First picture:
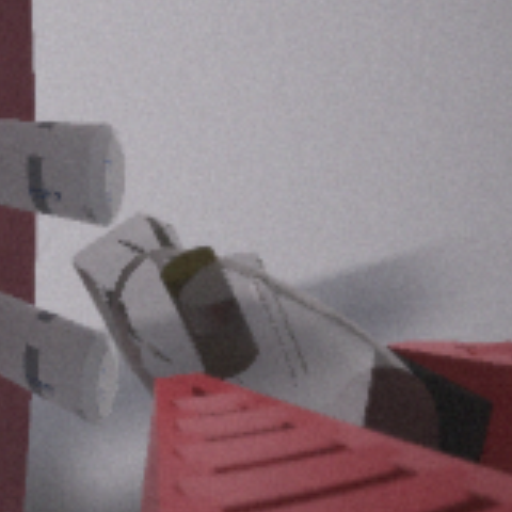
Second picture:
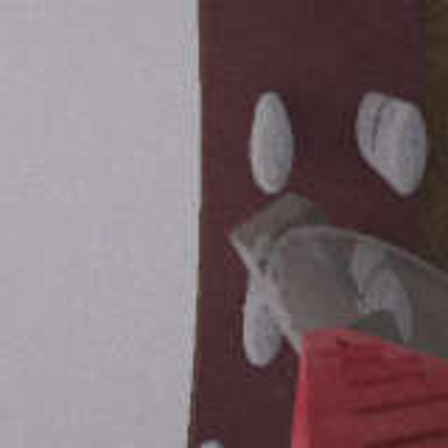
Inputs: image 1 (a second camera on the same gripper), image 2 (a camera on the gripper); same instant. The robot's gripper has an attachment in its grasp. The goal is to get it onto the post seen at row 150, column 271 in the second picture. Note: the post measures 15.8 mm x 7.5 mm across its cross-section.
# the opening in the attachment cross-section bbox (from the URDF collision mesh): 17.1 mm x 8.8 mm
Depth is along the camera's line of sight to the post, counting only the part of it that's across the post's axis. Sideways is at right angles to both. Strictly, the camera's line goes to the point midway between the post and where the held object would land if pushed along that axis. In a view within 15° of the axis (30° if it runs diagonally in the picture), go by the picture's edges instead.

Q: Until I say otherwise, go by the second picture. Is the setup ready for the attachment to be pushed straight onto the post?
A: No. Tilt the attachment's rear end 19.6° left, pivoting on its leading end. Roll it 30.4° clockwise, as seen from its rear end. Shift the attachment 0.4 cm left and 1.7 cm up in the image. Then push it straight on.
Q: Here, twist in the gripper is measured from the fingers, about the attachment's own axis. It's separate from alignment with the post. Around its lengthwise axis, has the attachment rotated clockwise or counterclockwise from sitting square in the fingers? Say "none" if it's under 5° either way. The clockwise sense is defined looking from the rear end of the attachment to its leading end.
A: Counterclockwise
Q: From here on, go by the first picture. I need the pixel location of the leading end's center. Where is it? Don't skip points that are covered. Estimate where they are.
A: [136, 292]
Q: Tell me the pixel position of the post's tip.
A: [107, 383]
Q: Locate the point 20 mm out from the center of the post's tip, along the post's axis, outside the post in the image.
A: [192, 423]
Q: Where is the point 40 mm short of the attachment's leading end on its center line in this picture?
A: [276, 392]
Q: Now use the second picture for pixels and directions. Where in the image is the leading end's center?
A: [287, 263]
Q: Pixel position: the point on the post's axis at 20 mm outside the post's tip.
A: [273, 168]
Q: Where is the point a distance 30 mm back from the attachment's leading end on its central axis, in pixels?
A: [369, 324]
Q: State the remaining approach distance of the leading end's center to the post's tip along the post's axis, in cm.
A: 0.9 cm
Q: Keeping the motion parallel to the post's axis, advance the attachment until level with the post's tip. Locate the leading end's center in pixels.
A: [285, 248]
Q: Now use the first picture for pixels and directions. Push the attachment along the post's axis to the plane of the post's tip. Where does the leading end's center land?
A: [97, 280]
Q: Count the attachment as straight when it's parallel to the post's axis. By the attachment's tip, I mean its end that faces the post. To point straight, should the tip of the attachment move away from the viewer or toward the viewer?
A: toward
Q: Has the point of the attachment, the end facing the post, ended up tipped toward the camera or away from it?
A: Away from it
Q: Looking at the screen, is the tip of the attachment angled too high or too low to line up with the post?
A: Too high
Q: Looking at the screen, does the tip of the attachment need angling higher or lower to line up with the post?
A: Lower
